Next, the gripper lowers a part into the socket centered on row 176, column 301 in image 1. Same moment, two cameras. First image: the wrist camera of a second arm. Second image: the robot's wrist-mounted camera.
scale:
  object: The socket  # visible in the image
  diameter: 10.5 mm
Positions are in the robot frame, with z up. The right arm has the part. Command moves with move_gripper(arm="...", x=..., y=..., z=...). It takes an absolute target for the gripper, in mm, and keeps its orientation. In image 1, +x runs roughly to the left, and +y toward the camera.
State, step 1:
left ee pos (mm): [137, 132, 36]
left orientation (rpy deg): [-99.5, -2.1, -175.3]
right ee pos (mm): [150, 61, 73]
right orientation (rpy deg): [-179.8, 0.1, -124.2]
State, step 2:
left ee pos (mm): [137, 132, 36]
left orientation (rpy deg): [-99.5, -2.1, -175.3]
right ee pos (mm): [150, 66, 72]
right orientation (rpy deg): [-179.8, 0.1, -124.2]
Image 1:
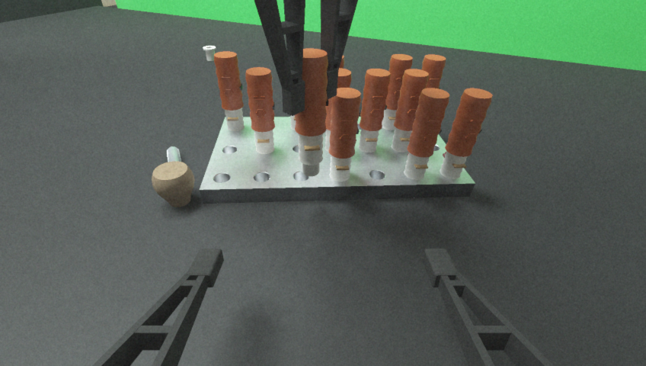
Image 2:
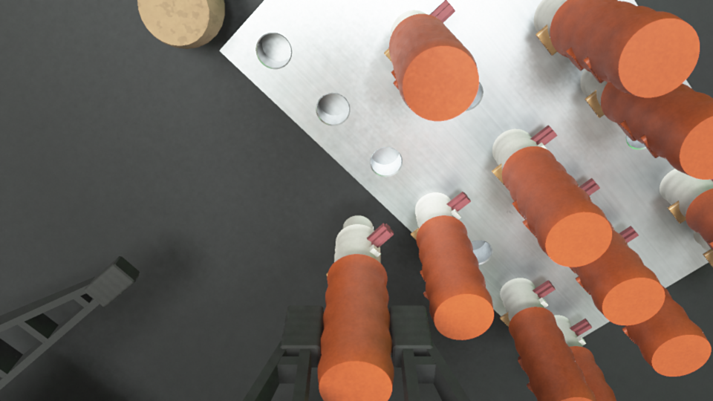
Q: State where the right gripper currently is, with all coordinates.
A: [150, 66, 72]
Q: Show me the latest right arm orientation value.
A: [-179.8, 0.1, -124.2]
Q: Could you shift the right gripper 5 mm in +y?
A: move_gripper(arm="right", x=150, y=71, z=72)
